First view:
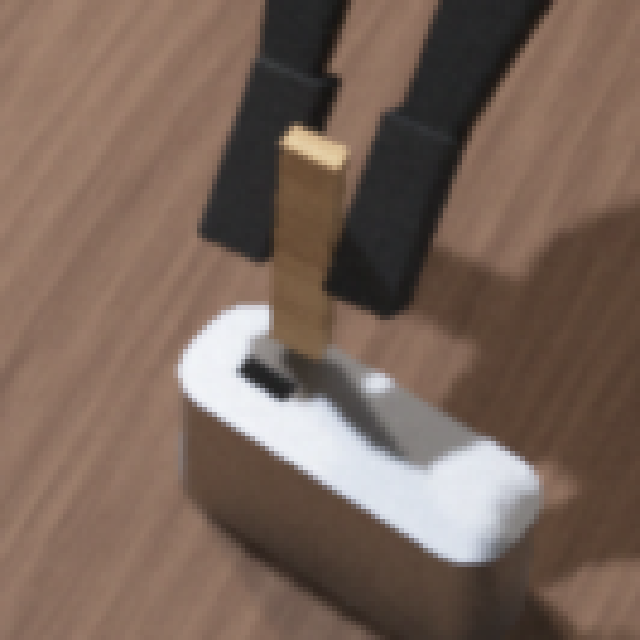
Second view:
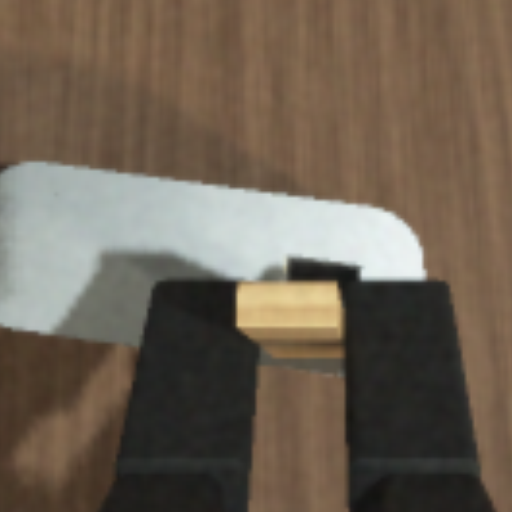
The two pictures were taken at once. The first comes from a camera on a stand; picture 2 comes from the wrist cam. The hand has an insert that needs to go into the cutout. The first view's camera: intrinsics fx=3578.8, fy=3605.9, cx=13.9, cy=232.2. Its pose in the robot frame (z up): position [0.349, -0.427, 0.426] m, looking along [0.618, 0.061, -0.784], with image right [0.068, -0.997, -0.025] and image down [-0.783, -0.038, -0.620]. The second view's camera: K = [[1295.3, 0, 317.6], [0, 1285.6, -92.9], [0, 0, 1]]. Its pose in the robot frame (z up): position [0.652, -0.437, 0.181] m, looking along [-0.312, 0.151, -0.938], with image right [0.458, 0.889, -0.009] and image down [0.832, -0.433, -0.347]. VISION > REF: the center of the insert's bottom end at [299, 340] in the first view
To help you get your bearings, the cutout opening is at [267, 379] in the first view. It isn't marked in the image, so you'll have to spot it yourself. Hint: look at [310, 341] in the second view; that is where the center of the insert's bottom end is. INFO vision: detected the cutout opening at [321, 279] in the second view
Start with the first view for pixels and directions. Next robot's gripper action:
Swing the insert's top 3 degrees further from the camera, pivoting on its tip. Turn it 8 degrees clockwise, as seen from its top. Shift the insert 4.1 mm to the left and 5.7 mm nearer to the camera. Then guide it straight in.
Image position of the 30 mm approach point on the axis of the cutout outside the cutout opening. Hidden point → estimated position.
[274, 243]
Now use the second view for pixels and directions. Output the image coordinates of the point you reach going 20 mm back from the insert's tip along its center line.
[301, 327]
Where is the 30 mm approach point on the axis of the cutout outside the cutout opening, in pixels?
[319, 255]
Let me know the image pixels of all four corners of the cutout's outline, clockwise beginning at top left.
[287, 257], [359, 267], [355, 300], [283, 290]
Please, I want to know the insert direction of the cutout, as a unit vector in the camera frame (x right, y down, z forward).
[0.01, 0.35, 0.94]
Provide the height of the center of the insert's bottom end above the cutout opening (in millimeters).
1.6
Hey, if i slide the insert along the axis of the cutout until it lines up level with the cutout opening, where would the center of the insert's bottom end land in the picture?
[310, 341]
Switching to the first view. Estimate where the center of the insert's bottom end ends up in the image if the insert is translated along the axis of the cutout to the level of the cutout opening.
[299, 347]
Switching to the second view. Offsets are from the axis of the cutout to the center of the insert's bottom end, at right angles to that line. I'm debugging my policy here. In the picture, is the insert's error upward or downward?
Downward
